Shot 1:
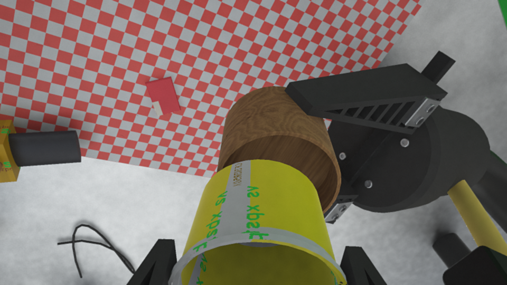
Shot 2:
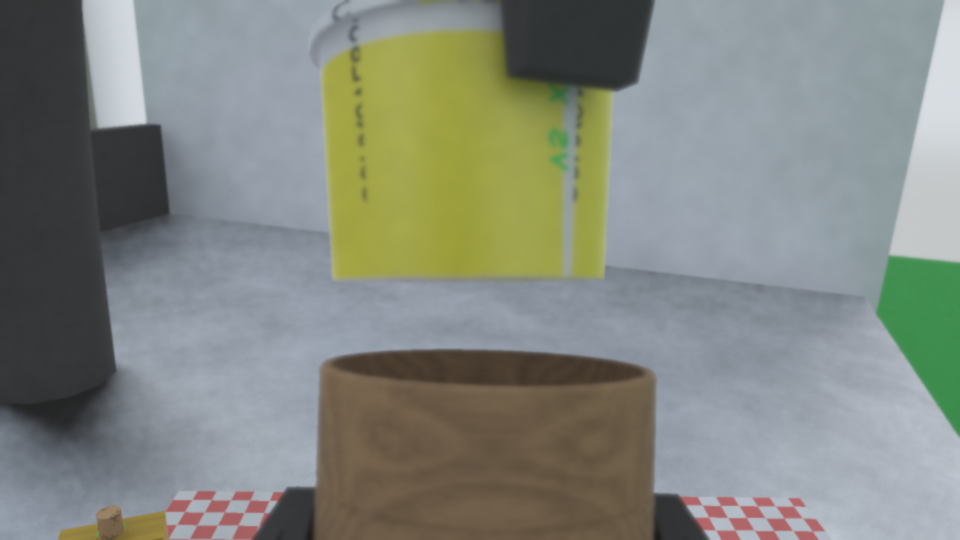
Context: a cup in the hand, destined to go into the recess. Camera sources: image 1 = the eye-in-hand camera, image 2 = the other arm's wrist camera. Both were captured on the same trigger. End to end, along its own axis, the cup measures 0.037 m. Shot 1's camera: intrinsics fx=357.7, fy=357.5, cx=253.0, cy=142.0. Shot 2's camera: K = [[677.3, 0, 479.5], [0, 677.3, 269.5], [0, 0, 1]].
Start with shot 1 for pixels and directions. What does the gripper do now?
Shift the cup 7 mm to the right. Then slide it straight in.
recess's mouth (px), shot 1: (278, 185)
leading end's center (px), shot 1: (259, 207)
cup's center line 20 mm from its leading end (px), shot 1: (258, 251)
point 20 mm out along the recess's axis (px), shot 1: (281, 222)
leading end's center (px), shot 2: (468, 279)
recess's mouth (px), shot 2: (487, 364)
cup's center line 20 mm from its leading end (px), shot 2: (468, 155)
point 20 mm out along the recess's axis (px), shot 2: (491, 230)
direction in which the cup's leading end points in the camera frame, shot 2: [0.01, 1.00, -0.04]
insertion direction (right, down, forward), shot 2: [-0.03, 1.00, -0.03]
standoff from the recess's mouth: 13 mm
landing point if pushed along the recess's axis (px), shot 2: (466, 359)
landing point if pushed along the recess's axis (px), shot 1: (259, 185)
